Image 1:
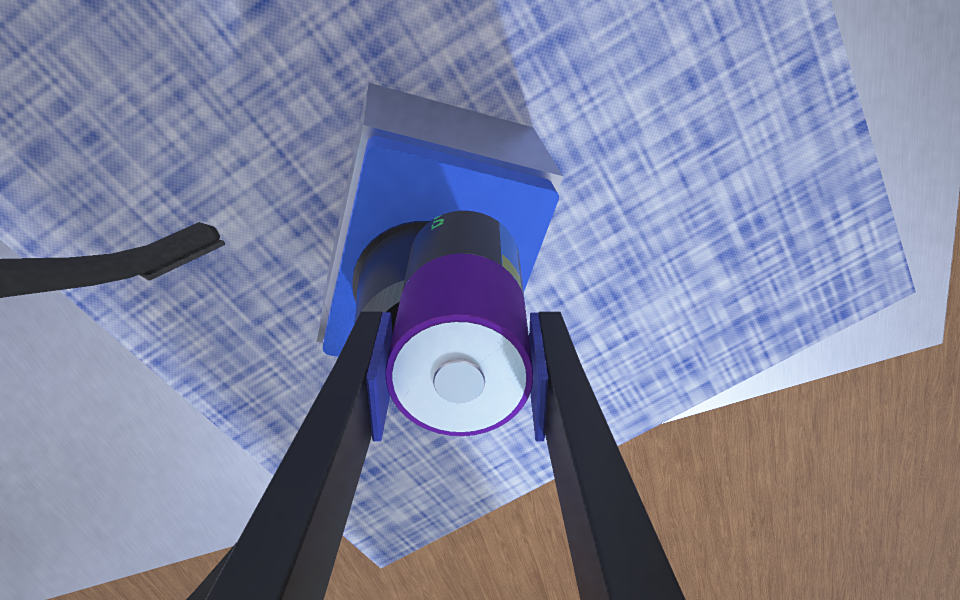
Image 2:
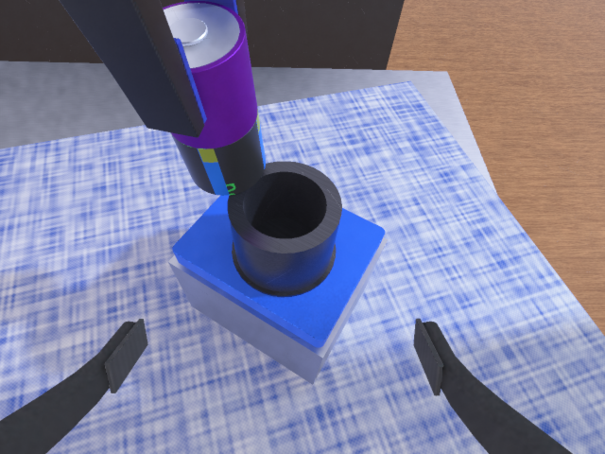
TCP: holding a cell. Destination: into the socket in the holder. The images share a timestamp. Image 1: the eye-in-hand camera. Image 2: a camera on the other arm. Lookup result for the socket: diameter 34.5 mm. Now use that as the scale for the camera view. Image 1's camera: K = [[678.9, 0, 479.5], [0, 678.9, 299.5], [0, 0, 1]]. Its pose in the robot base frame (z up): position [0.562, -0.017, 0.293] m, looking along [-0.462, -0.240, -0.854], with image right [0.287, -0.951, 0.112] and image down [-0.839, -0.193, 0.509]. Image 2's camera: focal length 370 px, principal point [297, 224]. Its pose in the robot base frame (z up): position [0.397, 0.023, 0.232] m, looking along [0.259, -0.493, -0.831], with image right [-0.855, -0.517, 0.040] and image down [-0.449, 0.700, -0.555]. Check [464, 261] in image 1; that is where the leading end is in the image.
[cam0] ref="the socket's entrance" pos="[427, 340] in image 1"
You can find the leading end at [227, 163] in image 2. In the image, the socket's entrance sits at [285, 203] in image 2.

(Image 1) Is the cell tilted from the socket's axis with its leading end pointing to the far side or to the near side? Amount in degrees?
far side, 3 degrees
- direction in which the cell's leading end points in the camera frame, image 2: [0.02, 0.47, 0.88]
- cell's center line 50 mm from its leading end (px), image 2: [198, 66]

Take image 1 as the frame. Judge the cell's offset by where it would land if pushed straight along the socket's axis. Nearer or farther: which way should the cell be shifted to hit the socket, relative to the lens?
Farther

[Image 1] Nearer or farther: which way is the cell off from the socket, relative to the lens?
Nearer

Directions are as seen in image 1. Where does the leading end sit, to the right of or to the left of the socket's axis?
right

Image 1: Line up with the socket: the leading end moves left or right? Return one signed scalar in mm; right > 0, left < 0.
-14.8
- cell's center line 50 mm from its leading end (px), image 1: [460, 352]
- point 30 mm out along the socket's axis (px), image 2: [286, 150]
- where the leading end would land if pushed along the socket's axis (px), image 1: [464, 258]
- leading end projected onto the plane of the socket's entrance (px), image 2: [228, 166]
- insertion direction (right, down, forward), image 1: [-0.11, -0.51, 0.85]

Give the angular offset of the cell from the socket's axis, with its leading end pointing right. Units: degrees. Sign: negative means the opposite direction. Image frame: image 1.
6

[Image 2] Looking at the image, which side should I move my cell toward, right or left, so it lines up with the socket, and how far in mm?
Right, 22.6 mm

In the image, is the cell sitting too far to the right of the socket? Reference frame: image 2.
No
